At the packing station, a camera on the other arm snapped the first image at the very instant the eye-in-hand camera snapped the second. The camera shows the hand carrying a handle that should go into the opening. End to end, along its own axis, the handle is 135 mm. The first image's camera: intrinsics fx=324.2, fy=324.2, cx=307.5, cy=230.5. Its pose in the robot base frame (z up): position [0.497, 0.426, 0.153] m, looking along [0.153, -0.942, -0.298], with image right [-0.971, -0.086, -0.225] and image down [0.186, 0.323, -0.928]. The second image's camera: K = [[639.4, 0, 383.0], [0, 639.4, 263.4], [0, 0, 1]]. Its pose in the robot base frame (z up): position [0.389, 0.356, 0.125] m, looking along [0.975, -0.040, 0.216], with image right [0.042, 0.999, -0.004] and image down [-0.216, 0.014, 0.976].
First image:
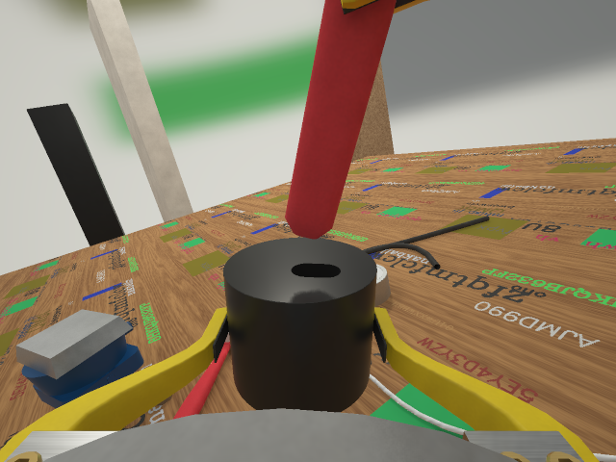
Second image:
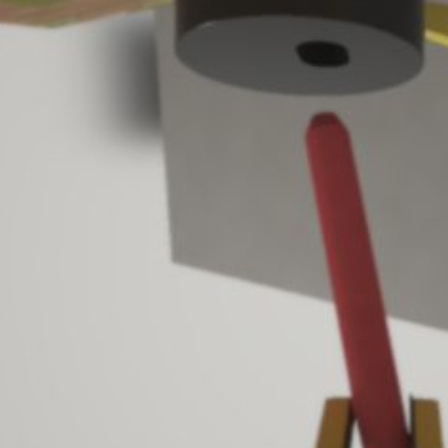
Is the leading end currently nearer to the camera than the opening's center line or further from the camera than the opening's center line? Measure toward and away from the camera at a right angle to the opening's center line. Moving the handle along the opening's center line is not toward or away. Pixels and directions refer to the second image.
further

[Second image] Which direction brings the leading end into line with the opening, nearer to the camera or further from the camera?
nearer

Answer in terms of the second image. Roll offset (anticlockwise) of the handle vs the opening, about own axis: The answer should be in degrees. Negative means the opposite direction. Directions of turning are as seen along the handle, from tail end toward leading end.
0

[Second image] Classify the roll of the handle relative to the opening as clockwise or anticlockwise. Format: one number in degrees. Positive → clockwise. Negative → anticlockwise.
0

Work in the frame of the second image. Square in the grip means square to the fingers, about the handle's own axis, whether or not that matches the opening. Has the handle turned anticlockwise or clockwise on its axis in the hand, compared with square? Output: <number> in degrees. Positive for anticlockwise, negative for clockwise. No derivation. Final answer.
+1

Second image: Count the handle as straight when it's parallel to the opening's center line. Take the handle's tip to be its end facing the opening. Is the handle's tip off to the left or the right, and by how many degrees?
The left, 11°

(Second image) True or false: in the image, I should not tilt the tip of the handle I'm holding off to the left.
True

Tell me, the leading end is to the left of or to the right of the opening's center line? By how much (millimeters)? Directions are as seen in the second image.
right, 0.4 mm

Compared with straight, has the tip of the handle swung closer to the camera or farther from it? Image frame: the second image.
farther

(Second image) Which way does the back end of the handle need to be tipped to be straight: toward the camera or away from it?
The back end needs to be tipped away from the camera.

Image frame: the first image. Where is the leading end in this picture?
(306, 232)

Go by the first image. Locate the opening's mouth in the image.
(315, 270)

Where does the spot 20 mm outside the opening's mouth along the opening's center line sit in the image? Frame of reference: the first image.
(316, 204)

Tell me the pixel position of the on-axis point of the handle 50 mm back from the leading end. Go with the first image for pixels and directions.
(353, 31)

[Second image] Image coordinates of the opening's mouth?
(323, 55)

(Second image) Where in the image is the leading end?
(324, 122)

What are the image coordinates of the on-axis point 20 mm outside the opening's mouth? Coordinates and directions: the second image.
(321, 163)

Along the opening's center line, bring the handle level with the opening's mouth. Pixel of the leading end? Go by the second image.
(325, 60)

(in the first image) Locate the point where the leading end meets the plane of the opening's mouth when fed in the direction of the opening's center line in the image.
(306, 269)

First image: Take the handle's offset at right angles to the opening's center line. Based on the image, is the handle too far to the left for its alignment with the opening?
Yes

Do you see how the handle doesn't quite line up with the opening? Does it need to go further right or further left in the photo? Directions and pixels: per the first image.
It needs to go further right.
